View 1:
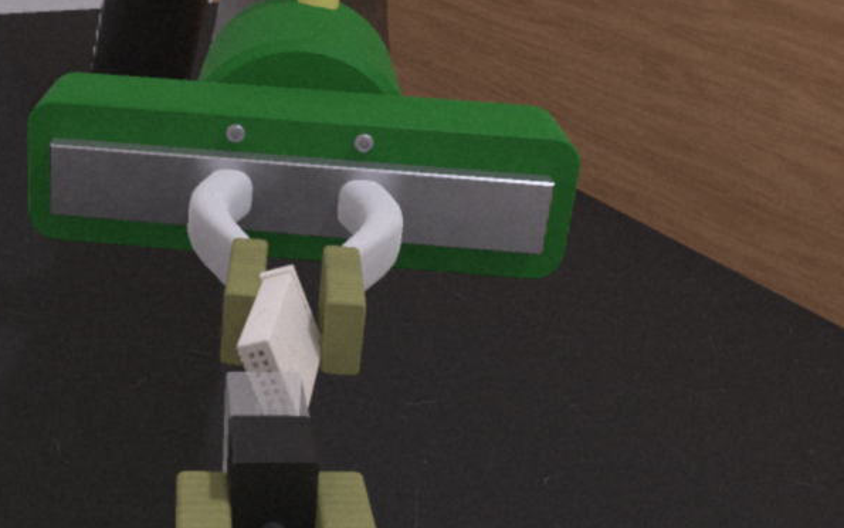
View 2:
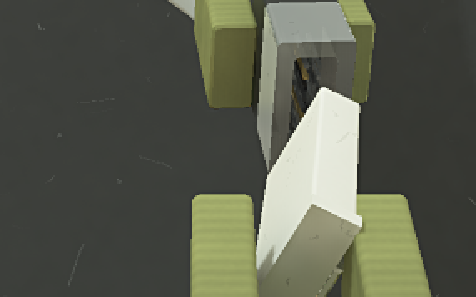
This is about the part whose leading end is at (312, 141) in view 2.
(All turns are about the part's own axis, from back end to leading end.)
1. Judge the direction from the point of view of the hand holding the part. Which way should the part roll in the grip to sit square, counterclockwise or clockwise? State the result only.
counterclockwise
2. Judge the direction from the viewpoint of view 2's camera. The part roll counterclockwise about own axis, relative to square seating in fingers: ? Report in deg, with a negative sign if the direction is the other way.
-24
